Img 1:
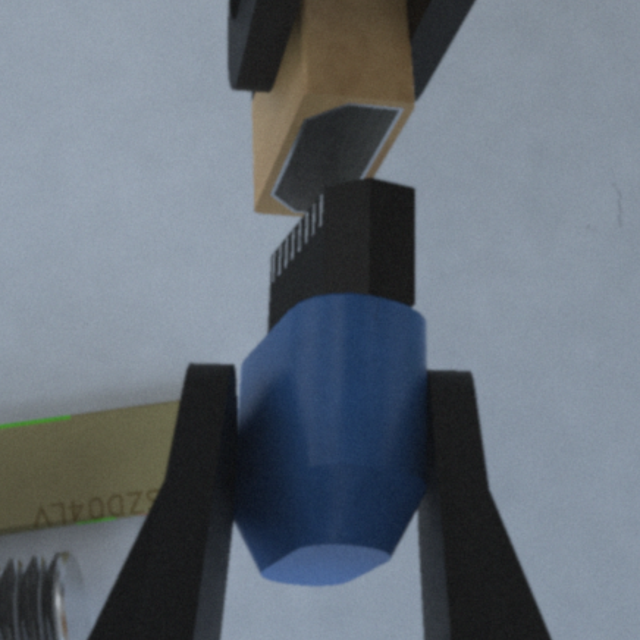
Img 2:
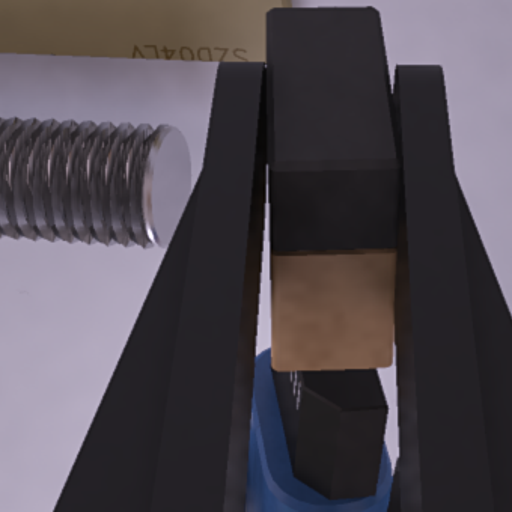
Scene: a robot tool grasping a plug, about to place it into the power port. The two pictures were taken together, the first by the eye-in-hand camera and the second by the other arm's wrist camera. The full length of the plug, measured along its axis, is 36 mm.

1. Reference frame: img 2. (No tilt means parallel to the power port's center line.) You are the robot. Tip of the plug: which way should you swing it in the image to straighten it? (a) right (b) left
b

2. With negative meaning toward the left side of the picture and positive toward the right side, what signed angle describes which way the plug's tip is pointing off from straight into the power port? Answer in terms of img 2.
+4.3°

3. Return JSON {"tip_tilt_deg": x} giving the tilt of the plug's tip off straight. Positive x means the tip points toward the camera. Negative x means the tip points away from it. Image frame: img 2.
{"tip_tilt_deg": -2.1}
